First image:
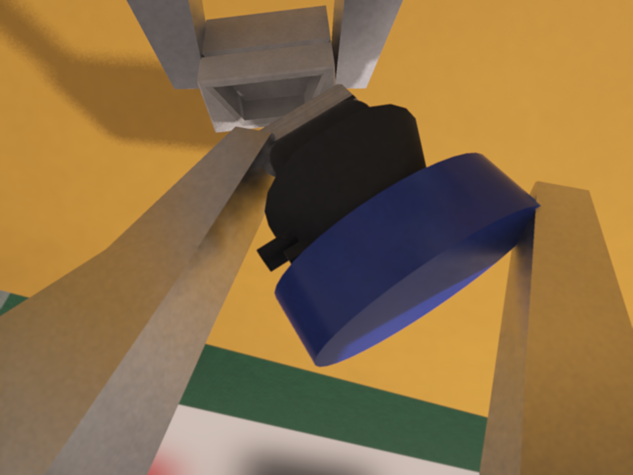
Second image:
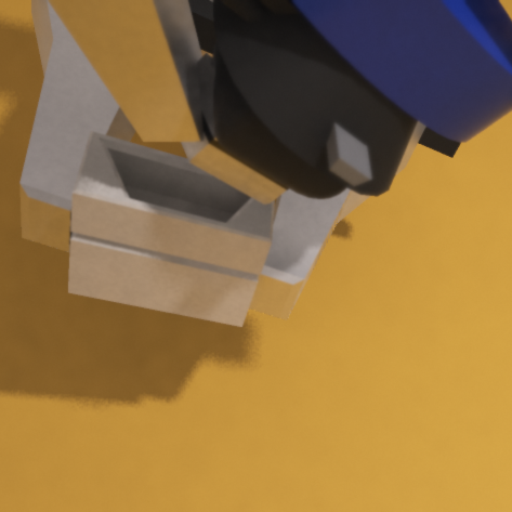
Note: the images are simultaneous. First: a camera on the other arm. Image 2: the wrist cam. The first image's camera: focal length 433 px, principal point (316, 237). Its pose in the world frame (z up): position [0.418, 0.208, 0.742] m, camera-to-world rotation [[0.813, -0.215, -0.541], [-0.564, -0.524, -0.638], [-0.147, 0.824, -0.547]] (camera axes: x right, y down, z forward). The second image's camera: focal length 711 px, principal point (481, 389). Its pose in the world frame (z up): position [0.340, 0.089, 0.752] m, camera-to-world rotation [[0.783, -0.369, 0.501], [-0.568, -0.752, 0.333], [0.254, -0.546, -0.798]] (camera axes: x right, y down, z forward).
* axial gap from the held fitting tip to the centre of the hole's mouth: 7 mm
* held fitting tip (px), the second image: (227, 162)
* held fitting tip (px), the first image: (297, 126)
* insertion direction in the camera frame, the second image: [-0.45, 0.52, 0.73]
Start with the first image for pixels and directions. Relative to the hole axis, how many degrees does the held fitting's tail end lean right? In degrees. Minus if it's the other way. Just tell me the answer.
26
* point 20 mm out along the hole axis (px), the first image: (271, 175)
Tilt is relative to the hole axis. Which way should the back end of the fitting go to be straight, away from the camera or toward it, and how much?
Away from the camera, 3 degrees.
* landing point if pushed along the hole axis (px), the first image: (296, 102)
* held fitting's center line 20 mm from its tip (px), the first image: (353, 192)
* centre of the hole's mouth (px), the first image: (271, 102)
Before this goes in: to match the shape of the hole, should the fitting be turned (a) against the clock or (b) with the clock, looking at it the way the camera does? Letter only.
b
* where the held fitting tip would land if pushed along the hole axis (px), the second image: (218, 198)
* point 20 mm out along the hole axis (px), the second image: (206, 72)
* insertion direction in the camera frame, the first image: [-0.06, -0.82, 0.56]
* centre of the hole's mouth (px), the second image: (183, 186)
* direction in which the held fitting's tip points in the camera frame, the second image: [-0.80, 0.38, 0.46]
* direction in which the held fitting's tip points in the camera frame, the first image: [-0.50, -0.70, 0.51]
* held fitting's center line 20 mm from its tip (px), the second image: (325, 80)
